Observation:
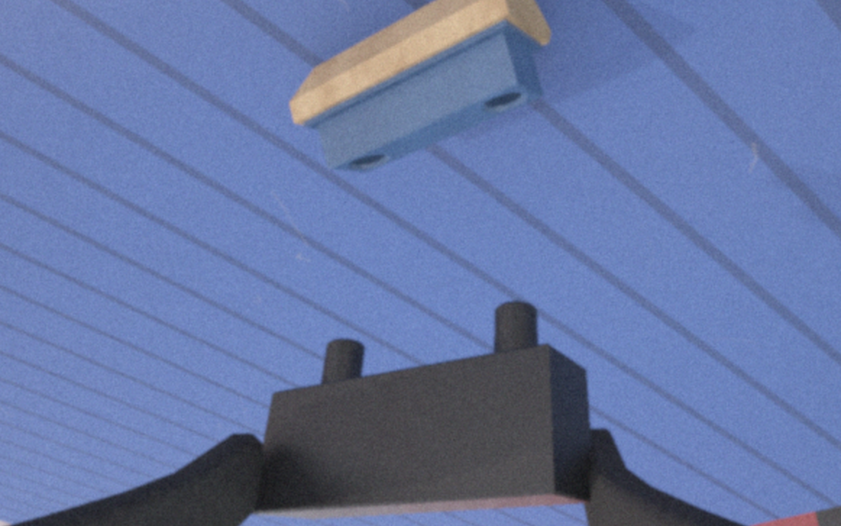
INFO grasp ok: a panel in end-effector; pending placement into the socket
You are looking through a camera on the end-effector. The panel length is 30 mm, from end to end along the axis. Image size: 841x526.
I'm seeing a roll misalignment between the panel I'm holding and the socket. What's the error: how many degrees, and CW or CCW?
2° CW

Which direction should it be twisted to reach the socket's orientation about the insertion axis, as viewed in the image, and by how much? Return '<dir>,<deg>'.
counterclockwise,2

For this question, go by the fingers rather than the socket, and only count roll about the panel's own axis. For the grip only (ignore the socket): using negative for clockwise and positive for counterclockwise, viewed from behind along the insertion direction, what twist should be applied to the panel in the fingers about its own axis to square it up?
-27°

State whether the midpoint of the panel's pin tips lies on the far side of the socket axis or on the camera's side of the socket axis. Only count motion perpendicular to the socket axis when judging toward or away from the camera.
camera's side

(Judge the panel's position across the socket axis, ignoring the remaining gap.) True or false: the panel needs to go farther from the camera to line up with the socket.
True

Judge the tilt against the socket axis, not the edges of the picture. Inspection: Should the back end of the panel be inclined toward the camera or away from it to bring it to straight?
The back end should be inclined 22° away from the camera.

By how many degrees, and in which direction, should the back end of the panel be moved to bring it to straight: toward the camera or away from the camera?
22°, away from the camera

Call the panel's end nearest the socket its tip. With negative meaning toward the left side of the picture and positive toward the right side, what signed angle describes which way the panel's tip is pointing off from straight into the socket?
+16°

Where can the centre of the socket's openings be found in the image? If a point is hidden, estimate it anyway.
(432, 134)

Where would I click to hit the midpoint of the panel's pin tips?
(425, 327)

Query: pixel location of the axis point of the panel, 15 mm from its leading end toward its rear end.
(419, 411)

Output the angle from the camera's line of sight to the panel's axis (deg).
70

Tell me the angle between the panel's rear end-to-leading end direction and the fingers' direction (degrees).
61

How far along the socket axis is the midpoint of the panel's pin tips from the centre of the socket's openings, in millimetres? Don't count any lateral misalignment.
40.1 mm

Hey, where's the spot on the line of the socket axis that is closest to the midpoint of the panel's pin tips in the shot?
(479, 311)

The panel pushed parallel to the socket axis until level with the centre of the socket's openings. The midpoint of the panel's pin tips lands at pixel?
(372, 118)

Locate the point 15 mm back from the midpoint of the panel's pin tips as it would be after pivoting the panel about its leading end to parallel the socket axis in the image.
(446, 409)
